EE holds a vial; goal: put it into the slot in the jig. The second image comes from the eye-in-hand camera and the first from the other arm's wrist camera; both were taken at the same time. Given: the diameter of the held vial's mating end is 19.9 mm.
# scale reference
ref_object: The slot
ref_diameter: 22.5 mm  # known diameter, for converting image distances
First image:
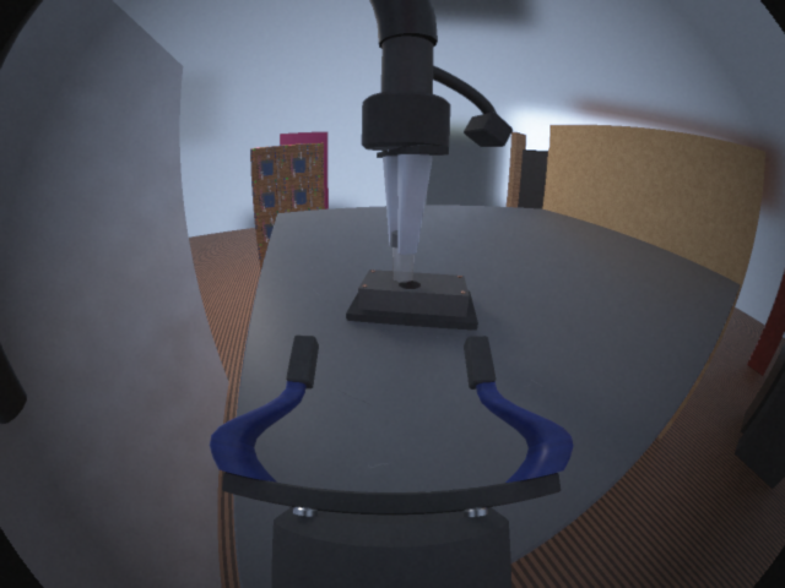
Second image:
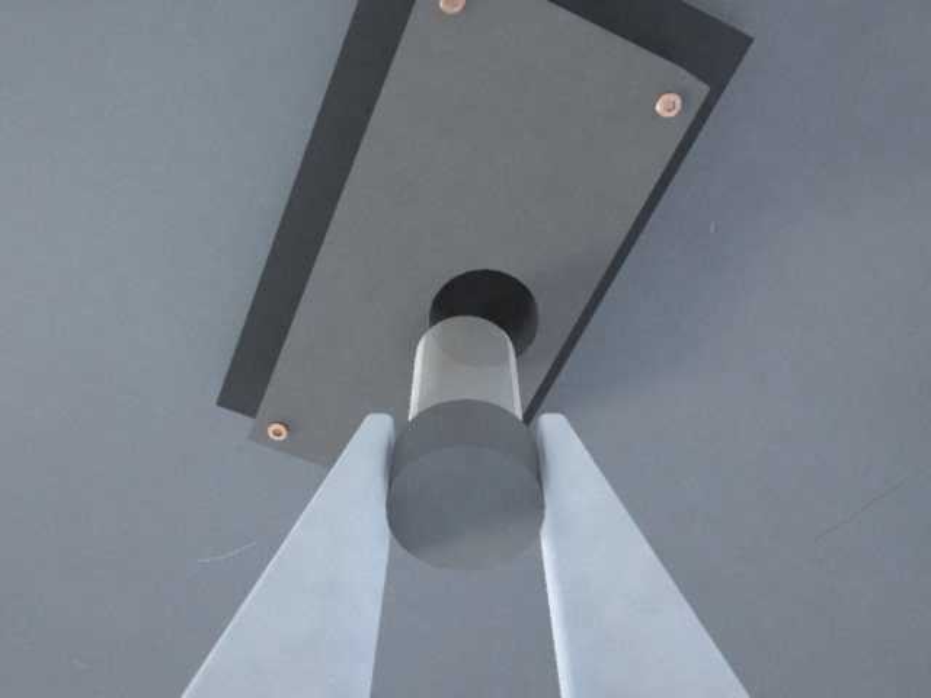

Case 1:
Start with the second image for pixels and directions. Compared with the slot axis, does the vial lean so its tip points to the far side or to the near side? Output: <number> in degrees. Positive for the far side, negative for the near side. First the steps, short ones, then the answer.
If it were straight, the vial would be seen about 29° from end-on
It's seen about 29° from end-on
Its tail end leans 29 - 29 = 0°
Final answer: 0

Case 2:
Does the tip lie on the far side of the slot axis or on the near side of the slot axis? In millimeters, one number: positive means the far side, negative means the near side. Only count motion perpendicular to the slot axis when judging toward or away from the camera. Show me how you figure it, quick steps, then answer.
The second image: tip at (465,358), slot at (483,320)
The first image: tip at (402,279), slot at (409,284)
Let g be the gap along the axis, d the offset away from the second image's camera, and s the offset to the right in the second image
s ≈ -3.9 mm
In the second image it looks 7.4 mm out along the axis: 0.45 g + 0.9 d + 0.02 s = 7.4
In the first image it looks 5.1 mm out along the axis: 0.92 g - 0.15 d - 0.36 s = 5.1
Solving: g = 5.0 mm, d = 5.8 mm
Final answer: 5.8
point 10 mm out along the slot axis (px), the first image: (410,275)
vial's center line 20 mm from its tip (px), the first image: (403,260)
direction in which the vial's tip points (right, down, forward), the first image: [-0.02, 0.91, 0.41]
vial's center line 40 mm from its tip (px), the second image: (465,481)
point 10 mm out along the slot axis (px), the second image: (485,343)
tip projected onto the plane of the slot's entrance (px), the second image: (465,346)
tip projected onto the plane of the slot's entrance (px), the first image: (402,283)

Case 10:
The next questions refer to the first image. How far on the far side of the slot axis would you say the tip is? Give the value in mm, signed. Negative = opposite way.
1.5

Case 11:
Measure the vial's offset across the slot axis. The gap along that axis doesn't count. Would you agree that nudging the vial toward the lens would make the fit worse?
No
